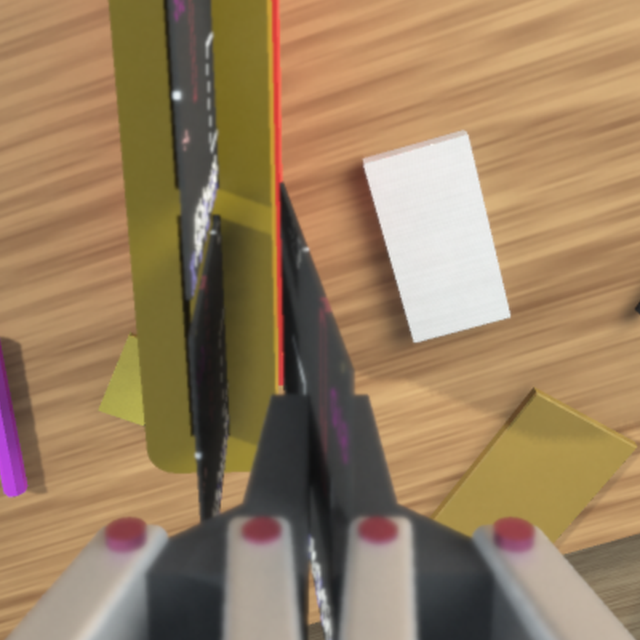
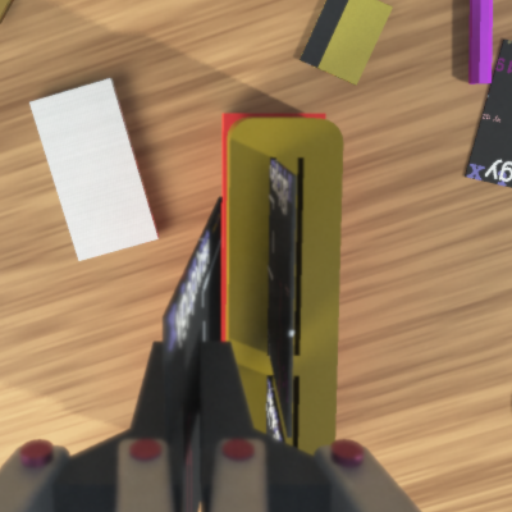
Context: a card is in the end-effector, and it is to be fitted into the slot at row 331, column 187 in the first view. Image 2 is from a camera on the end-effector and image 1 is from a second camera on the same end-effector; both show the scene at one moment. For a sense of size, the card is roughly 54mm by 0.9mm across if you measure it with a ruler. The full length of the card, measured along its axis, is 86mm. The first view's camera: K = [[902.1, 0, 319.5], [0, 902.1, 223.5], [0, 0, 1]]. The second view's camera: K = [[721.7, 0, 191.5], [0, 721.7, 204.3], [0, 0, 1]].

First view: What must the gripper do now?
Swing the card's tail end 5 degrees to the left and 6 degrees away from the viewer, pivoting on its leading end. Shift the card 19.7 mm to the left and 11.9 mm away from the viewer. Then slide it straight in.
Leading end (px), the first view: (283, 306)
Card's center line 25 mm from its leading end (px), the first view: (296, 357)
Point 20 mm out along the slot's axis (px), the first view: (177, 379)
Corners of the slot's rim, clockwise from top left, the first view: (176, 217), (185, 217), (198, 433), (190, 434)
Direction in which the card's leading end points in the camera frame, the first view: [-0.13, -0.29, 0.95]
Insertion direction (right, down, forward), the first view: [-0.03, -0.37, 0.93]
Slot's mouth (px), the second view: (298, 258)
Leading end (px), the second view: (220, 296)
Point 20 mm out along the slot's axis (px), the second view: (308, 274)
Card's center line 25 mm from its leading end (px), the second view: (210, 332)
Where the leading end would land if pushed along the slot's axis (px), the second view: (220, 290)
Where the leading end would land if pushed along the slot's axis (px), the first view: (284, 292)

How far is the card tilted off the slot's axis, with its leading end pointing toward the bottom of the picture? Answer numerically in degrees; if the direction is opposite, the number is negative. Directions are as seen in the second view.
-5
